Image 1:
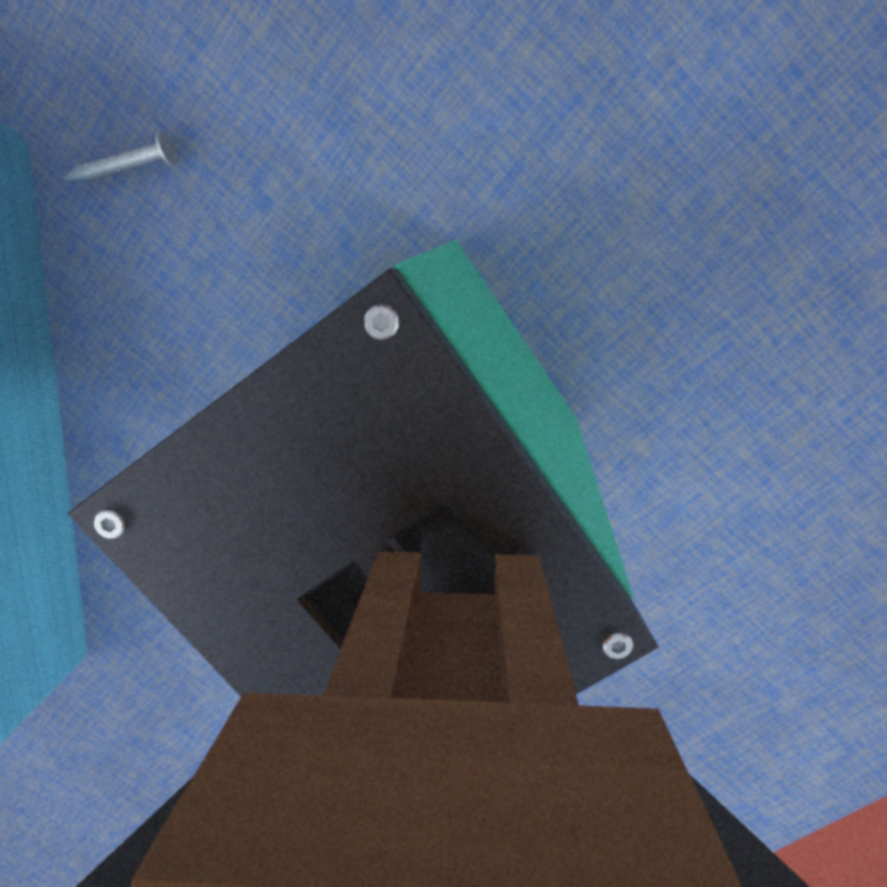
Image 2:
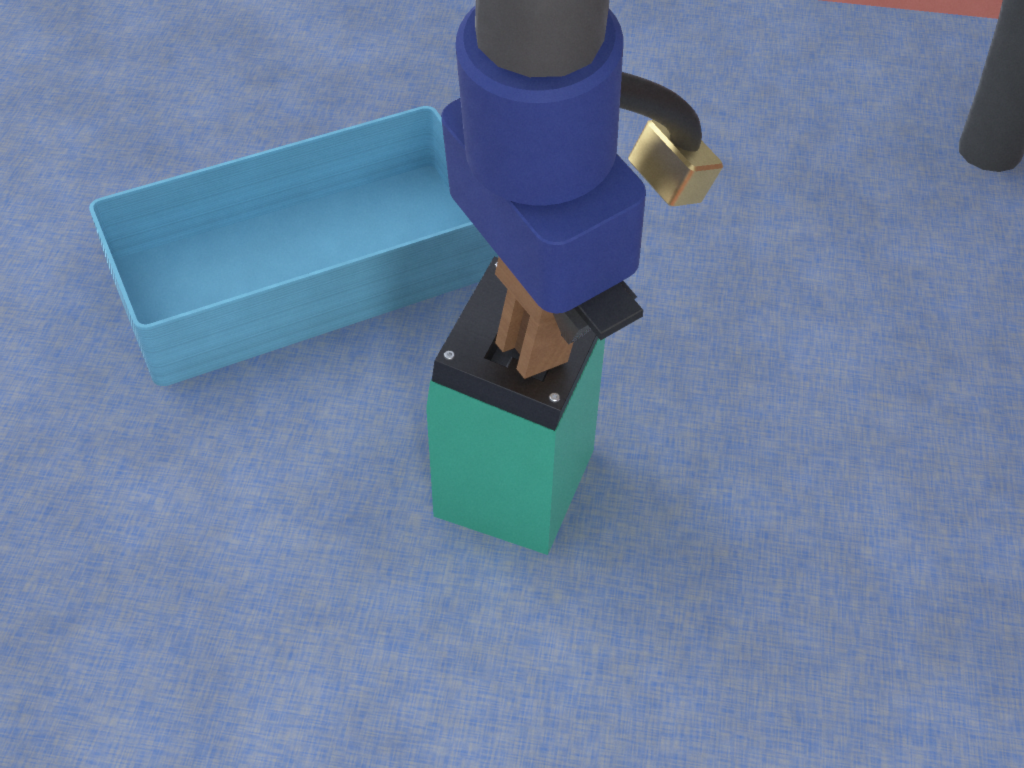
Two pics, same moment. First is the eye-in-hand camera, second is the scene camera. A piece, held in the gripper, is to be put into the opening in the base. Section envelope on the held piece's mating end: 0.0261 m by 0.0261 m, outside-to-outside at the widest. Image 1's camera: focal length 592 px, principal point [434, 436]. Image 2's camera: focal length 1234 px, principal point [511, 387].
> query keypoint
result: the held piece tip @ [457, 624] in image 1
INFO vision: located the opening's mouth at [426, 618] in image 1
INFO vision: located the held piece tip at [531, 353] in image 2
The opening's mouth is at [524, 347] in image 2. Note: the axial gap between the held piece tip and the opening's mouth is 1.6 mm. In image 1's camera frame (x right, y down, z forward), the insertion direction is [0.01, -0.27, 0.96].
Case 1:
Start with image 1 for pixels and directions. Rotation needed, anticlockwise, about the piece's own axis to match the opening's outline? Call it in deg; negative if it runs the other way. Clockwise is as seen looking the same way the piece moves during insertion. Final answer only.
35
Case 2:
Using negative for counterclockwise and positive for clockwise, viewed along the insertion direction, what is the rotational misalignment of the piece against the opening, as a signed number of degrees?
+35°
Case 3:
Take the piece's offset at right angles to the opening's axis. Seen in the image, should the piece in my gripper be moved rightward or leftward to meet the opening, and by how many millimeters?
Leftward, 5 mm
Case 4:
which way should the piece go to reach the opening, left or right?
left
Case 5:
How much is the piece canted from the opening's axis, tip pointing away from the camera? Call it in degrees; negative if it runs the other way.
4
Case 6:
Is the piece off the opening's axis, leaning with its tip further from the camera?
Yes
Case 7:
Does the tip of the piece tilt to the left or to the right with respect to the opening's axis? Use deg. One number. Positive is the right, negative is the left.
3
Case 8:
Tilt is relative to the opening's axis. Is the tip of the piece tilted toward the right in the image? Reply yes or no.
yes
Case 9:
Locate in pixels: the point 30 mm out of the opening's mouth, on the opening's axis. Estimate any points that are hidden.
[419, 757]
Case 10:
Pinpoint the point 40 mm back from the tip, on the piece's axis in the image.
[448, 826]
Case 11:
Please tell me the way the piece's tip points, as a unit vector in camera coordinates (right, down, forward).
[0.06, -0.21, 0.98]
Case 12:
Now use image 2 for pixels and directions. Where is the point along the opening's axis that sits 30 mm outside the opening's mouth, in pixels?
[534, 308]
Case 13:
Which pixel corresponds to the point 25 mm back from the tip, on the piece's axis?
[540, 317]
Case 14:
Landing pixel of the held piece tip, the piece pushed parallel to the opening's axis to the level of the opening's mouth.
[530, 355]
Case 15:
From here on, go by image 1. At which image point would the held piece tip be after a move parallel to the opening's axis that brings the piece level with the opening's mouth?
[457, 619]
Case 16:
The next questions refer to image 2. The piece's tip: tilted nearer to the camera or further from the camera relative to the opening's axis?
Nearer
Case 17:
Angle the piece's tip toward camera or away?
away
